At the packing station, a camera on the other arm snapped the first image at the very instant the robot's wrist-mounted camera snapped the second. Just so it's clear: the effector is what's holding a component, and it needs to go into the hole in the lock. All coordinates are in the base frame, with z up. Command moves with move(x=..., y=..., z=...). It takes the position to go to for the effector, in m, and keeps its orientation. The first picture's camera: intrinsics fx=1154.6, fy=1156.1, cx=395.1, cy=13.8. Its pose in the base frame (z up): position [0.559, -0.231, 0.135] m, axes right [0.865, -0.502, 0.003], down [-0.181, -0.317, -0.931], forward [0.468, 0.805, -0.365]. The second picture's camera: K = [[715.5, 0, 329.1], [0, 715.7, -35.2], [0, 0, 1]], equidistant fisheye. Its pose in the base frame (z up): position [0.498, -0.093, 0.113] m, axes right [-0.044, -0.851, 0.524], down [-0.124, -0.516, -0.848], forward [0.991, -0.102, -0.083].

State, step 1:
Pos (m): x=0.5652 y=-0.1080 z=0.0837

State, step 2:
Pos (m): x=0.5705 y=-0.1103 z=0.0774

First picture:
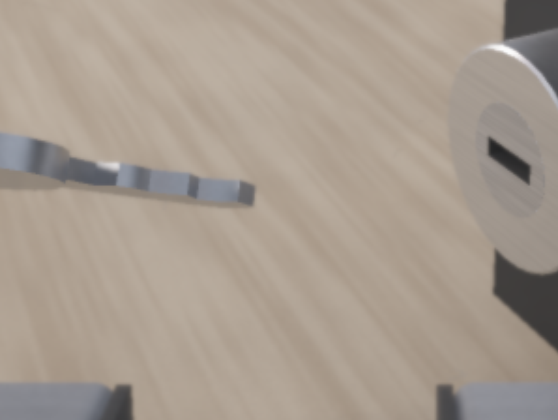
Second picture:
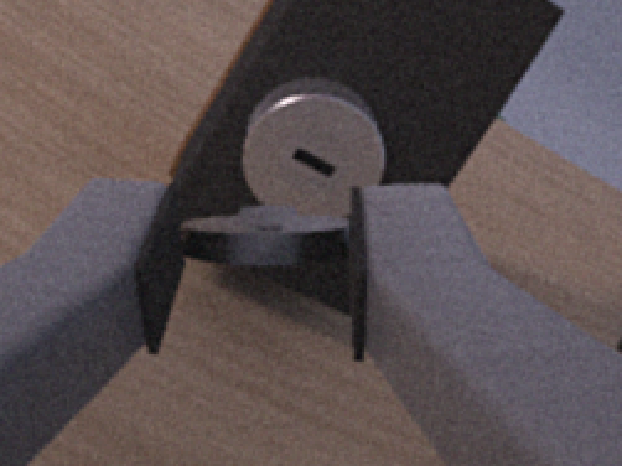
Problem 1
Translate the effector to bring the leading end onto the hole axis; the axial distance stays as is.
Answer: move(x=0.5705, y=-0.1192, z=0.0781)
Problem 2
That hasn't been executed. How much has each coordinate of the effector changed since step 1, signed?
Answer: x=0.0053 y=-0.0023 z=-0.0063
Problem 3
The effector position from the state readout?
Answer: x=0.5705 y=-0.1103 z=0.0774
